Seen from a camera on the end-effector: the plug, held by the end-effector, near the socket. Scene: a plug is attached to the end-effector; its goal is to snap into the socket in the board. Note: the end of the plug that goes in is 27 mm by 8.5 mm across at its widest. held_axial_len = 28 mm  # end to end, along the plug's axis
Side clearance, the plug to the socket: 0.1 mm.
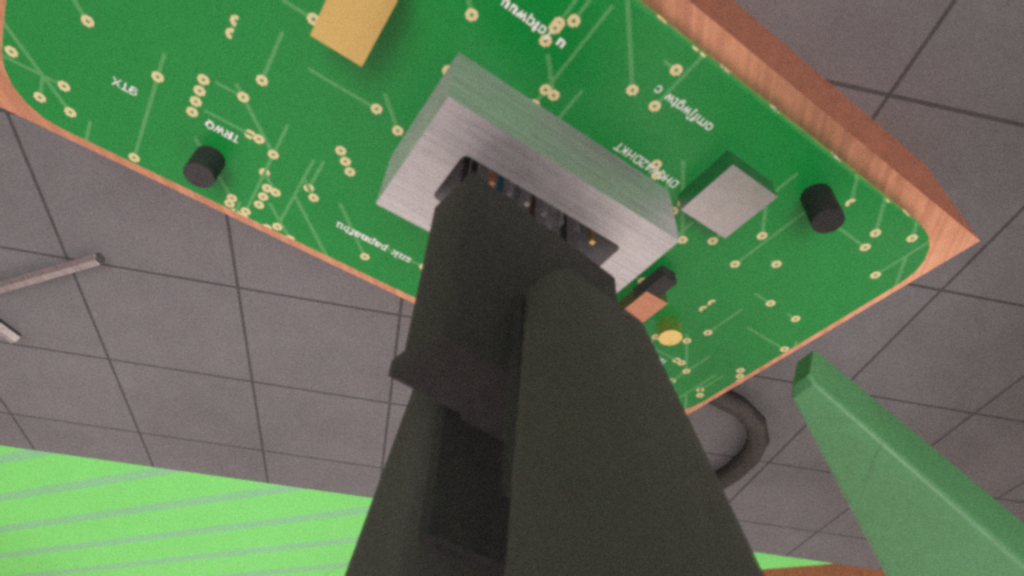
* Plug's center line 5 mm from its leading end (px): (527, 269)
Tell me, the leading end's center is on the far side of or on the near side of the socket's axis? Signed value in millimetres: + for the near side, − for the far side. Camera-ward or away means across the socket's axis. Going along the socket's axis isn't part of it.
-0.1
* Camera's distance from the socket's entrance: 9.2 cm
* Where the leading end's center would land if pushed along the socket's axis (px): (529, 222)
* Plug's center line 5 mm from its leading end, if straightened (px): (527, 269)
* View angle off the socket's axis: 39 degrees
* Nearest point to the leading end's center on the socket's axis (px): (528, 244)
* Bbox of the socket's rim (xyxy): [431, 153, 621, 280]
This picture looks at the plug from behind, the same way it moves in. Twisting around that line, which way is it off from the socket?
Clockwise.
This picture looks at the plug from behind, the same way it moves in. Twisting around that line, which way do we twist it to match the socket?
Counterclockwise.
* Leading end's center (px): (528, 244)
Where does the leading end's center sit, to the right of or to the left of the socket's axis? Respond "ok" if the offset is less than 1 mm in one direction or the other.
ok
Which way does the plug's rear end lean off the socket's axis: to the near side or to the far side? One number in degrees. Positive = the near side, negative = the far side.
0
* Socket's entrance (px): (529, 222)
